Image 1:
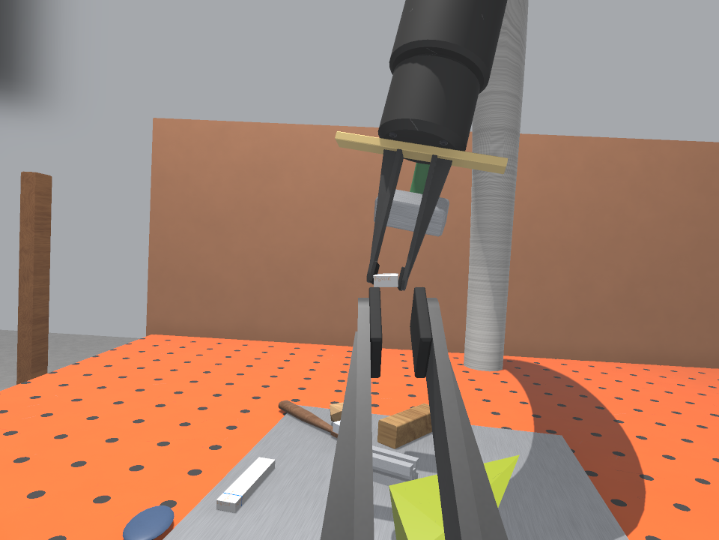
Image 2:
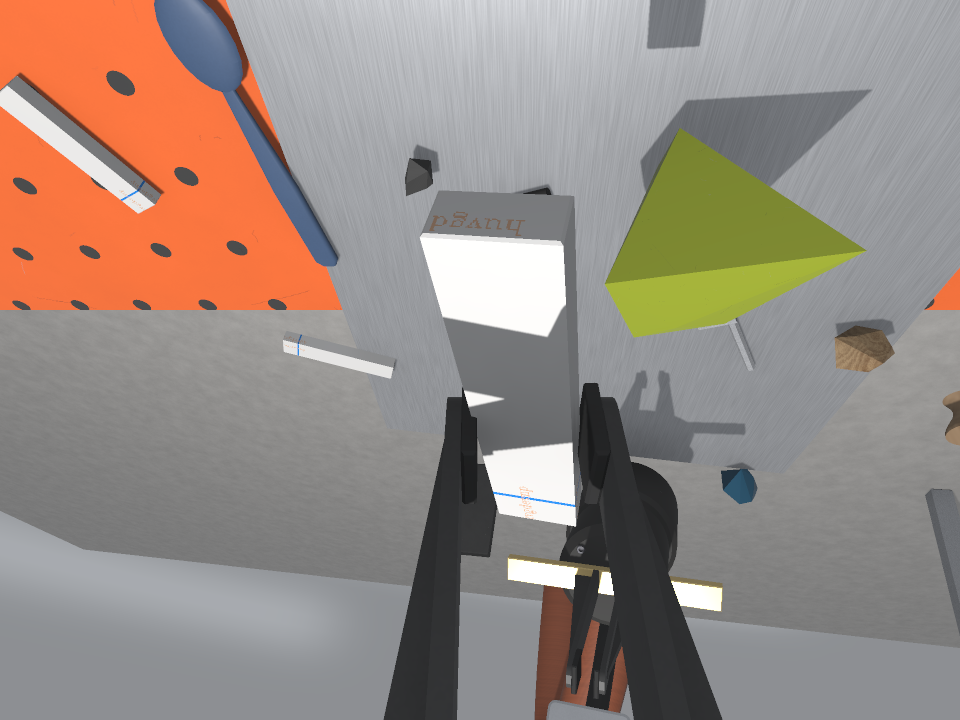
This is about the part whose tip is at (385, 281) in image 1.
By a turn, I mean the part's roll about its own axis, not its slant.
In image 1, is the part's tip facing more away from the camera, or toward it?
Toward
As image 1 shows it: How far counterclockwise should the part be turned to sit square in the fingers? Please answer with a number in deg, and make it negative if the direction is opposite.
-13
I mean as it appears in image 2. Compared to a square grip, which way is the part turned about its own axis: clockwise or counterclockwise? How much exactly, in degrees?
Clockwise, 13°
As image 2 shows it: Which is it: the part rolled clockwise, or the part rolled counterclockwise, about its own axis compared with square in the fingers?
Clockwise
